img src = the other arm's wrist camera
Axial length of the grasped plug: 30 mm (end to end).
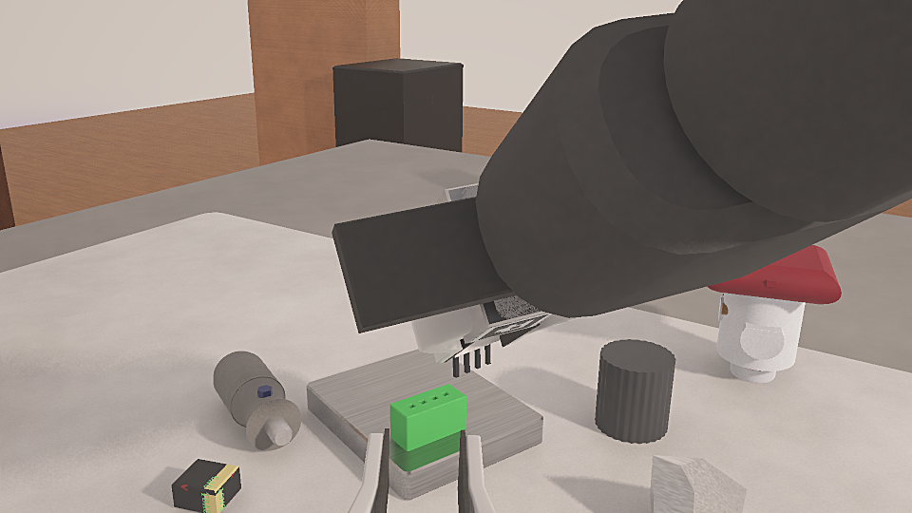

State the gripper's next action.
Tilt the grasped plug's rear end 3° to the near side, pivoting on its lower end. Roll it 6° clockwise, as seen from its rear end. Move the grasped plug 16 mm left and 11 mm to the far side. Then push it straight in.
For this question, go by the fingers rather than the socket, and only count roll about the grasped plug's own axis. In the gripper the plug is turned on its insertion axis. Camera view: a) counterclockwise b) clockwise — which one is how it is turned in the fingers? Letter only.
a
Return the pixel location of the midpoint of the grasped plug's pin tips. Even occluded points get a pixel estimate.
[472, 370]
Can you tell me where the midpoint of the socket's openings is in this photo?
[428, 399]
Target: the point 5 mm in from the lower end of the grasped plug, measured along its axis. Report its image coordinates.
[472, 356]
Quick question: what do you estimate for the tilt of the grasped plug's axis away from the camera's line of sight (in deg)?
65
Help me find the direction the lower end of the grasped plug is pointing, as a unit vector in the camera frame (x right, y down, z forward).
[0.02, 0.96, 0.29]
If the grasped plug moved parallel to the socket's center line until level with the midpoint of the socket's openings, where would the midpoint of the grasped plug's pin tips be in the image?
[471, 416]
